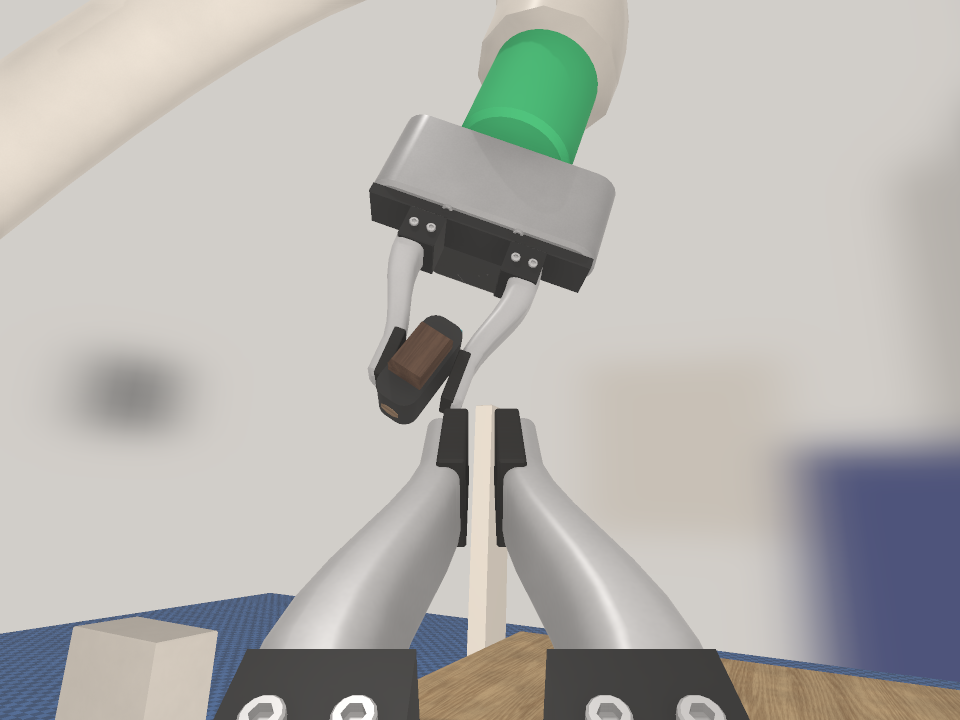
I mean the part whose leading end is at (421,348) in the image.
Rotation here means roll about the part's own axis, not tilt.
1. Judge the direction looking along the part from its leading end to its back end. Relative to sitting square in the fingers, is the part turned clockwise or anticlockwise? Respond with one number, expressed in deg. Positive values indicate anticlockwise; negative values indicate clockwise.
-14
